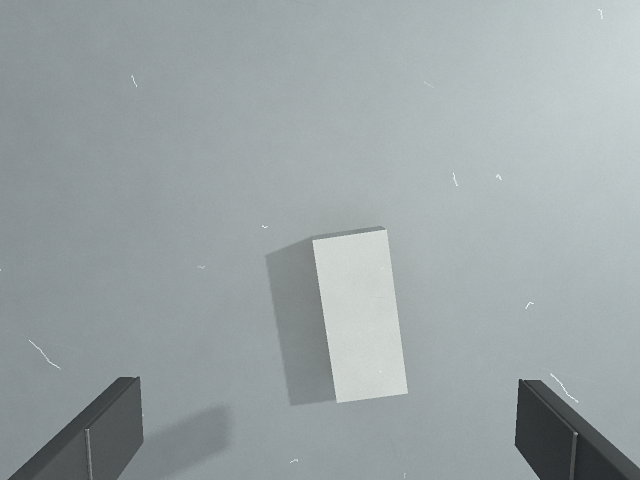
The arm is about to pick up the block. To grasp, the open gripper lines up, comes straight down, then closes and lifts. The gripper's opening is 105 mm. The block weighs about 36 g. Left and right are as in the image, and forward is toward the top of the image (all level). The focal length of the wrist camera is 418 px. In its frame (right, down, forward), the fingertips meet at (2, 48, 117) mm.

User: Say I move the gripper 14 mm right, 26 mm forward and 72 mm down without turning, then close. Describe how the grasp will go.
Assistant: It's held firmly, and lifts cleanly.
